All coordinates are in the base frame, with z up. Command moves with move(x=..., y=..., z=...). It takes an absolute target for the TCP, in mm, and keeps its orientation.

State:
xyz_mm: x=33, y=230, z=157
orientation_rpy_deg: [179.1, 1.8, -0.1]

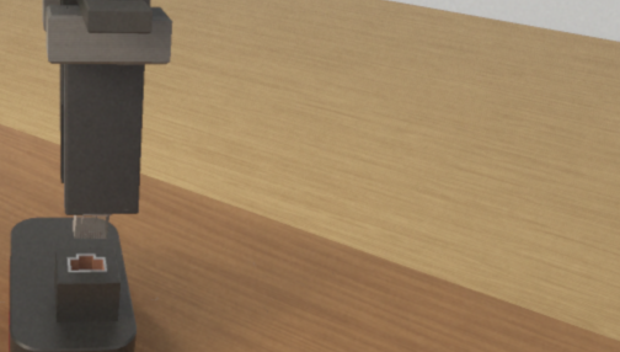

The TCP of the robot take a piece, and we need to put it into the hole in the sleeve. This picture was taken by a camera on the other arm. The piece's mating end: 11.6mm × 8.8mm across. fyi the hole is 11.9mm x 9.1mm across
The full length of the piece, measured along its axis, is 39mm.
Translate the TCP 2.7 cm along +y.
move(x=33, y=257, z=157)

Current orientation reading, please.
[179.1, 1.8, -0.1]
